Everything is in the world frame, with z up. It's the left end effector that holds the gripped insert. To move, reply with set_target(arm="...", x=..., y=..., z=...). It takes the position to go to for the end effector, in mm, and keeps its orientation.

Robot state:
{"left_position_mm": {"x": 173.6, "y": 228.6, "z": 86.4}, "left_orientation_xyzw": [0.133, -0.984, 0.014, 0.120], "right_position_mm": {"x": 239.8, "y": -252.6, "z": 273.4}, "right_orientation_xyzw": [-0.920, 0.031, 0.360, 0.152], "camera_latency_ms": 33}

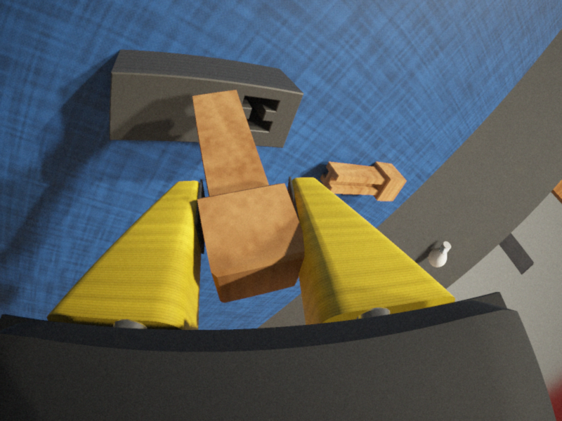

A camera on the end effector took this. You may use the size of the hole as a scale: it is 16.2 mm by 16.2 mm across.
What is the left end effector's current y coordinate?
228.6

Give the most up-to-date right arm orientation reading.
[-0.920, 0.031, 0.360, 0.152]

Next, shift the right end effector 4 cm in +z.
set_target(arm="right", x=239.8, y=-252.6, z=313.4)

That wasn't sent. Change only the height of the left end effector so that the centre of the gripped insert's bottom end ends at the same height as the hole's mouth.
set_target(arm="left", x=173.6, y=228.6, z=74.0)
